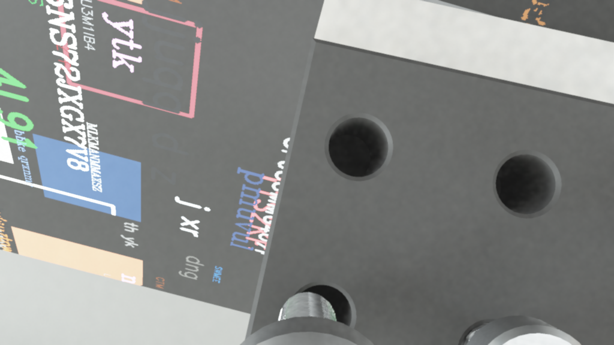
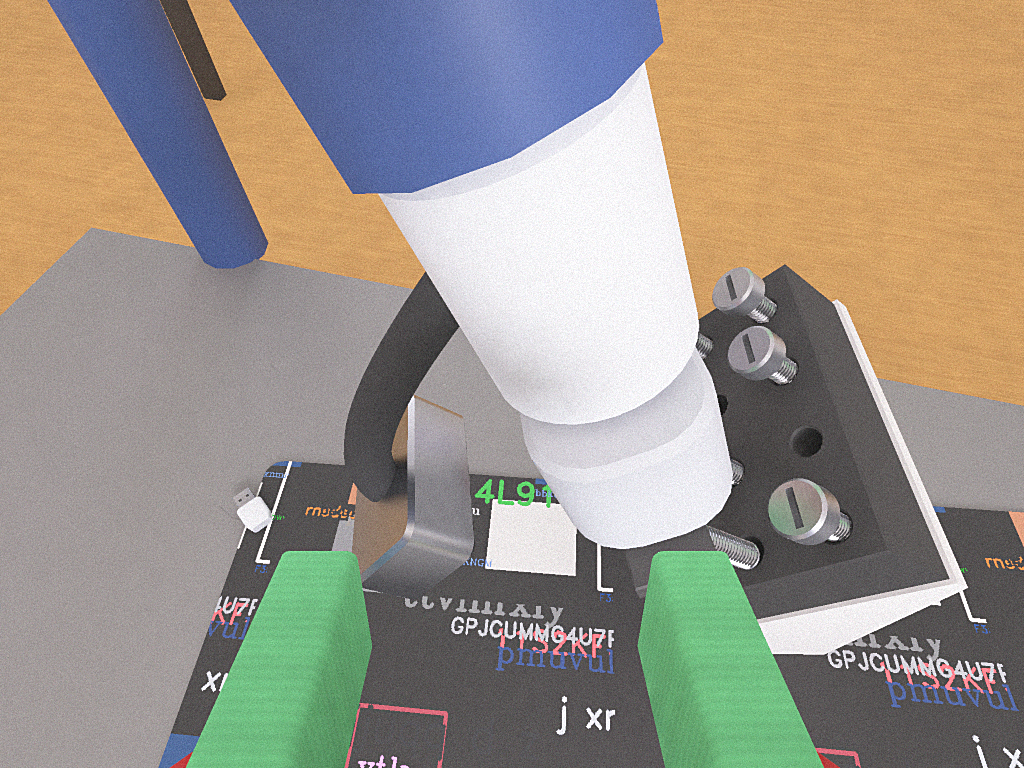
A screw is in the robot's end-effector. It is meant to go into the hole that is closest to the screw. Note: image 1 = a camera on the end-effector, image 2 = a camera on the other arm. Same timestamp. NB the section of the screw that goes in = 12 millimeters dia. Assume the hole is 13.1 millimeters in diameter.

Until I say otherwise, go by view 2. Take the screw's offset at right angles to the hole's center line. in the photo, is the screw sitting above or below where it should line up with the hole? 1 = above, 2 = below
2
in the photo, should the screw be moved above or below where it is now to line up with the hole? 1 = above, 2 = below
1
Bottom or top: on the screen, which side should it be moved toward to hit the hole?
top
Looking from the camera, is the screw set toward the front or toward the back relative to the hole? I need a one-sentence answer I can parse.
It is set toward the front.
